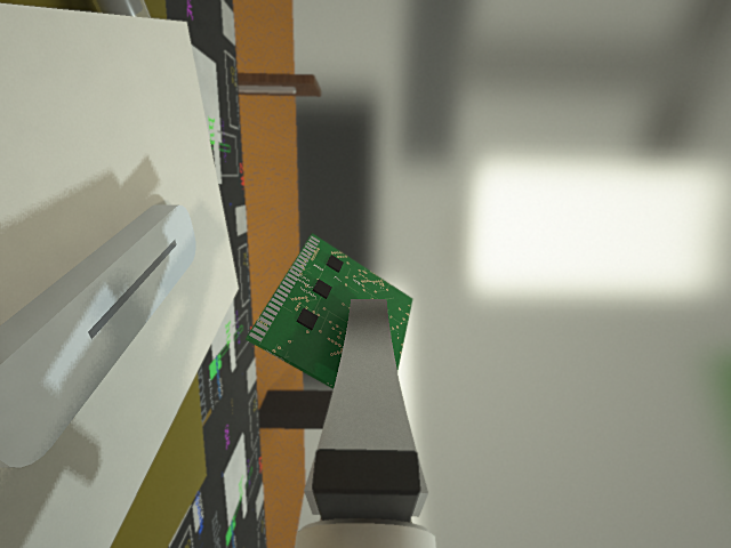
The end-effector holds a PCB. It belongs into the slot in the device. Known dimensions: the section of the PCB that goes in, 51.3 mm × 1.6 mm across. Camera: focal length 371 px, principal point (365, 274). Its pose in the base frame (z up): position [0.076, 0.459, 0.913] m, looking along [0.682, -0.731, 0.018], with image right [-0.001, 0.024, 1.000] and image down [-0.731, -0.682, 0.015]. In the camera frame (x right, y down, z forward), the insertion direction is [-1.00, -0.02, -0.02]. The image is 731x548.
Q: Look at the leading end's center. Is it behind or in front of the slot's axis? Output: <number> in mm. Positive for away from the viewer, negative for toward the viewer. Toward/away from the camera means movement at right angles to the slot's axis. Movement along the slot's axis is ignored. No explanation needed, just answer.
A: 0.9
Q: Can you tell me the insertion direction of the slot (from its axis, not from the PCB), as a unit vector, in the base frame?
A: [0.00, 0.00, -1.00]
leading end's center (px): (283, 278)
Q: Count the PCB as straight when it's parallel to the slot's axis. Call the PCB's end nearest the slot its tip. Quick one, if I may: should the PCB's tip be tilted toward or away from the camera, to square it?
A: Away
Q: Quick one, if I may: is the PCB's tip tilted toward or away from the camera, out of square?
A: Toward
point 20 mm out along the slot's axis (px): (204, 281)
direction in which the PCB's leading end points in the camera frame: [-0.83, -0.53, -0.18]
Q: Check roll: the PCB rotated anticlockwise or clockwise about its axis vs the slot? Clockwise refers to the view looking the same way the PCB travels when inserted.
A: anticlockwise
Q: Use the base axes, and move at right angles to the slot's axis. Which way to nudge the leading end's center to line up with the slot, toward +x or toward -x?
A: -x
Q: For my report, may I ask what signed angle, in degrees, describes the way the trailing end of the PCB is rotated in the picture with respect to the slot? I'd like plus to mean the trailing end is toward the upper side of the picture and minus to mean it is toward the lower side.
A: -31°
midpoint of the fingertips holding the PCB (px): (368, 320)
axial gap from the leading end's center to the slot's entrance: 44.9 mm
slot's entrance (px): (140, 280)
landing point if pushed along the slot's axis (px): (142, 275)
